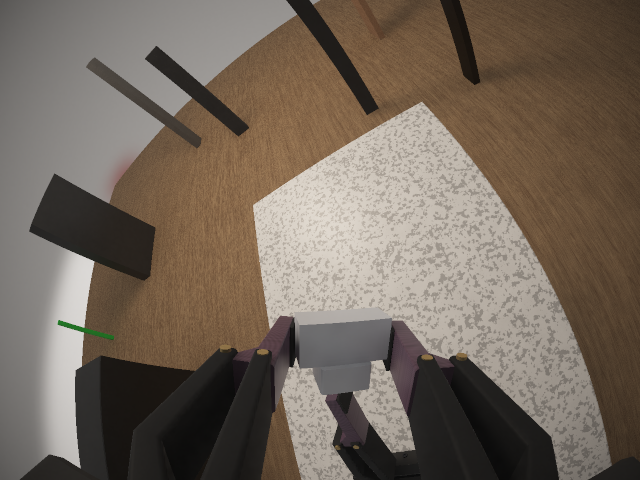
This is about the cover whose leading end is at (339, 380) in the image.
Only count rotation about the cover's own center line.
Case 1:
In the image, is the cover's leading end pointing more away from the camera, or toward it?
Away
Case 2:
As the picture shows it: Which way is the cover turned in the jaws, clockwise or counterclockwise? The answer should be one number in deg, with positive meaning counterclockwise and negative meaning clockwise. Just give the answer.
14
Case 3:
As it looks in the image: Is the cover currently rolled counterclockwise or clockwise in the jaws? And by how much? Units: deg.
14 degrees counterclockwise
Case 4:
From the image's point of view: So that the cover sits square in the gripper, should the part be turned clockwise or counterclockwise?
Clockwise
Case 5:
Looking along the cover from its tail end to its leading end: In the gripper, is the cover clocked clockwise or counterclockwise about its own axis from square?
Counterclockwise
